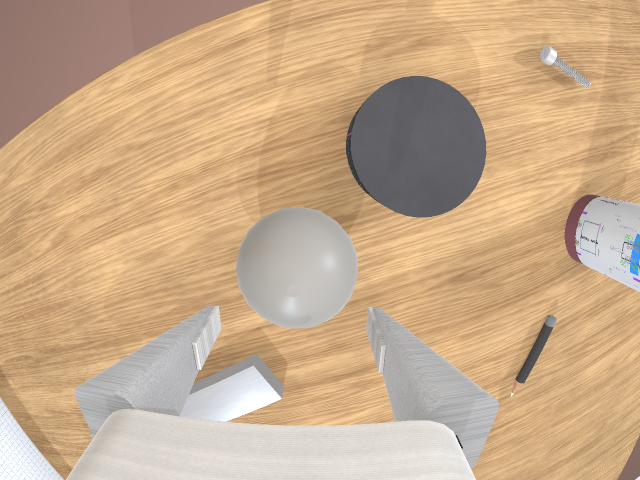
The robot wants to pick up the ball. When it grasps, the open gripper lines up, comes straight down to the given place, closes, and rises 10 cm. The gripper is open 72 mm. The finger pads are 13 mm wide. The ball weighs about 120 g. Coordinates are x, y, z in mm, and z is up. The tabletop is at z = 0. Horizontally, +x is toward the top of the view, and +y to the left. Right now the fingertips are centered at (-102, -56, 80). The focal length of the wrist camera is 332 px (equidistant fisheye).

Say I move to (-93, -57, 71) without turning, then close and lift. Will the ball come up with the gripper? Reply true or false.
false

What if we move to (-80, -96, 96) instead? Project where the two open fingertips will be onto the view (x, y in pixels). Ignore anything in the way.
(297, 289) and (461, 286)

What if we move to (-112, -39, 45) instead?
(209, 306) and (327, 308)
